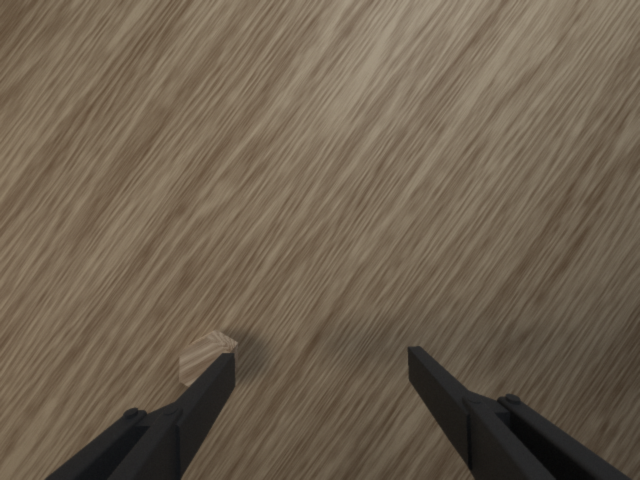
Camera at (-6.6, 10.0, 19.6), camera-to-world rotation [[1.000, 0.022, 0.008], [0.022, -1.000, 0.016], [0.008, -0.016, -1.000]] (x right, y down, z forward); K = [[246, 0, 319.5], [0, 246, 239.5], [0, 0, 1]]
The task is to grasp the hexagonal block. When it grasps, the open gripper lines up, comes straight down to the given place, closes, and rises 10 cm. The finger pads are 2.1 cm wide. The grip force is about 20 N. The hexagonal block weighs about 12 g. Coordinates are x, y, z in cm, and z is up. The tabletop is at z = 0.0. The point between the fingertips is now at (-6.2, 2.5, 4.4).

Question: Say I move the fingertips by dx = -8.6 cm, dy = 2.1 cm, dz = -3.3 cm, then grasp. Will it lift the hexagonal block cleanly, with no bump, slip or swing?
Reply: No

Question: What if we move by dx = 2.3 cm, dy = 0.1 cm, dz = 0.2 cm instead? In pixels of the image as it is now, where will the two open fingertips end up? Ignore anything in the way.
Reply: (272, 371) and (447, 365)

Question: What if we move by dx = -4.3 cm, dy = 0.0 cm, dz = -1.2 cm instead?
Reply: (174, 359) and (335, 353)
